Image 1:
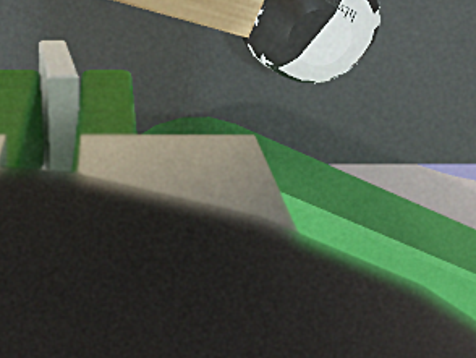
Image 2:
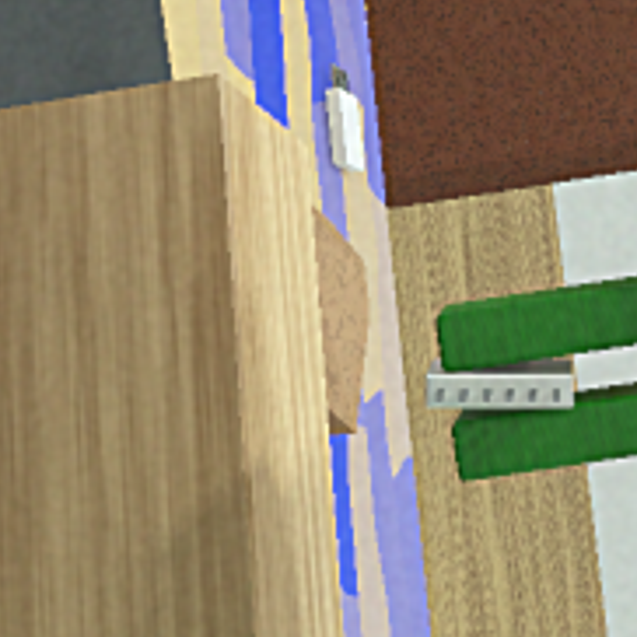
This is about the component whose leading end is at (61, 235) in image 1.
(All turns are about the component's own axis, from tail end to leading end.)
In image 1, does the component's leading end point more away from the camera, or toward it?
Away
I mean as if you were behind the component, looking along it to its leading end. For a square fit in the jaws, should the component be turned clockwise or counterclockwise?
Clockwise
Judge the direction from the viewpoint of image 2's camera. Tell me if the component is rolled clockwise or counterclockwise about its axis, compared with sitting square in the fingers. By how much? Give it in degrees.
Clockwise, 9°
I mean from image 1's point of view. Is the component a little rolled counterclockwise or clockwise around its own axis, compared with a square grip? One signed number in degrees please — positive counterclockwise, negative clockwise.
9
